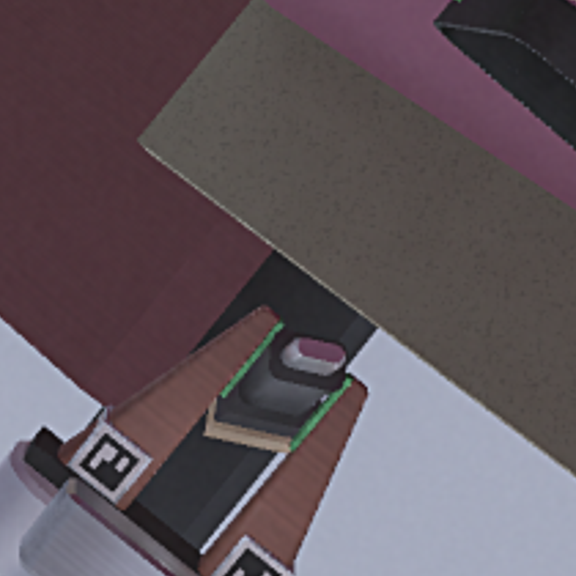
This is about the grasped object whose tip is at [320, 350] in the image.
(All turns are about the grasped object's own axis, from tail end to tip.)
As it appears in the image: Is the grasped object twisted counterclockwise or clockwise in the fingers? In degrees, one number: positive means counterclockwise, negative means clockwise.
26
